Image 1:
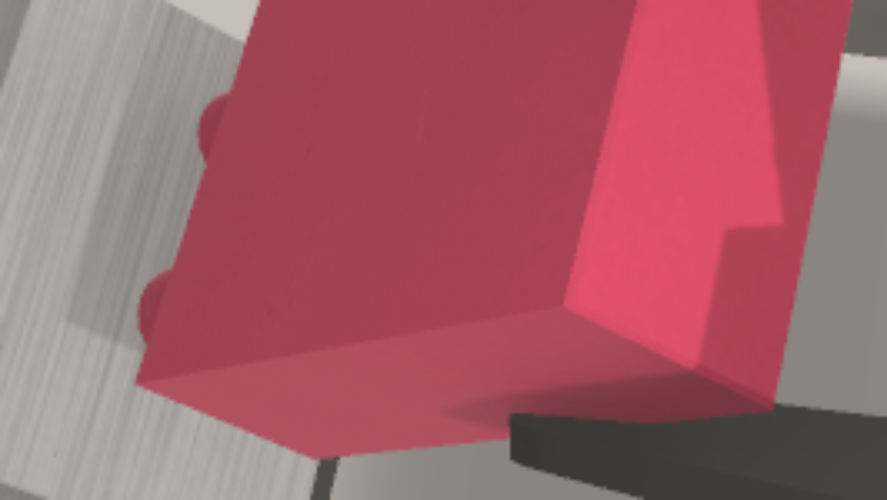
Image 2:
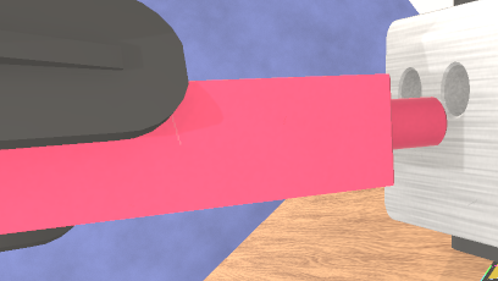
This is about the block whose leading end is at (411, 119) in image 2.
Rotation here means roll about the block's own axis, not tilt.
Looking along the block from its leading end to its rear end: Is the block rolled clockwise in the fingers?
No
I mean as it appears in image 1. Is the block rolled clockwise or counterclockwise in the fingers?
Clockwise
